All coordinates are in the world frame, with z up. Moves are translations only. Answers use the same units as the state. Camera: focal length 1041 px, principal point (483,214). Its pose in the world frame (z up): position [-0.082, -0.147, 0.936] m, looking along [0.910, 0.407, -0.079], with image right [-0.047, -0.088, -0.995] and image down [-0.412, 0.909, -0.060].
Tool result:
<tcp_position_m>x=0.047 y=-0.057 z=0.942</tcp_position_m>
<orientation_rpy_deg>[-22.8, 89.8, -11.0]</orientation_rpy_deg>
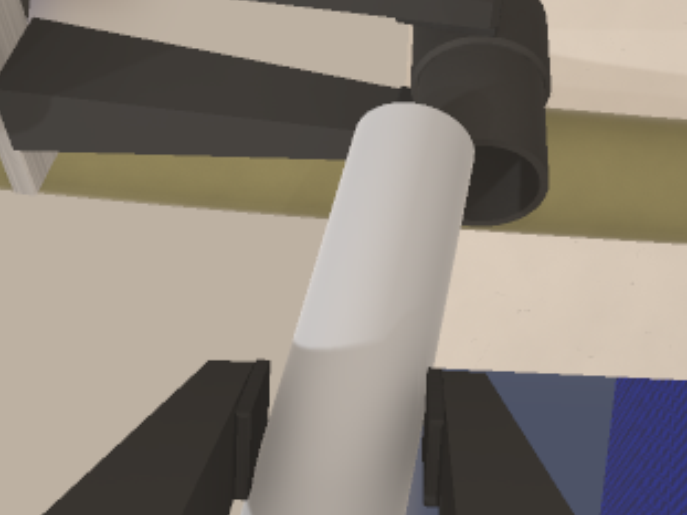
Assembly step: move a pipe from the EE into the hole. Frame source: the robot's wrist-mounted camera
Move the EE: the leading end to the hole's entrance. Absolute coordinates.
x=0.054 y=-0.048 z=0.929
